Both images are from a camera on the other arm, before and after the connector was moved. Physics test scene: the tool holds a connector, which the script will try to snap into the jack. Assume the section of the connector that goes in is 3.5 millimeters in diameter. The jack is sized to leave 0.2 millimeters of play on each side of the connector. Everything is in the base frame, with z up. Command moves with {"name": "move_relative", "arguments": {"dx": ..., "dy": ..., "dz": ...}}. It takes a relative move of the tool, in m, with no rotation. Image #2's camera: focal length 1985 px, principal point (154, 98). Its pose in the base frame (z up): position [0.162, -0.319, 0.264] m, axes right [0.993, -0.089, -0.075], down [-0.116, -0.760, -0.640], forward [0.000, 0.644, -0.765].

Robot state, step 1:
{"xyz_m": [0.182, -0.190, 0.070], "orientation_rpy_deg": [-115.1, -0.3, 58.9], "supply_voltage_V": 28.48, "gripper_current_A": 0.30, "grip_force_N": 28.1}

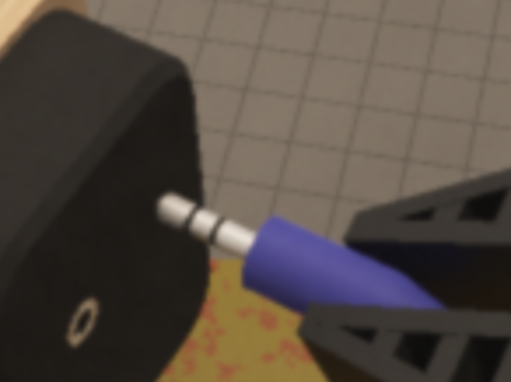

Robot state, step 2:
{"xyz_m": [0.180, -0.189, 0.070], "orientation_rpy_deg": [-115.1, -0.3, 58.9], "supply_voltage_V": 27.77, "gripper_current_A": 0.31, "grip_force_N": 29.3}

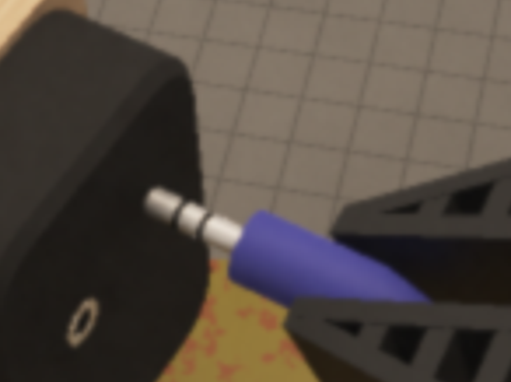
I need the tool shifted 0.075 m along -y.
{"name": "move_relative", "arguments": {"dx": 0.000, "dy": -0.075, "dz": 0.000}}
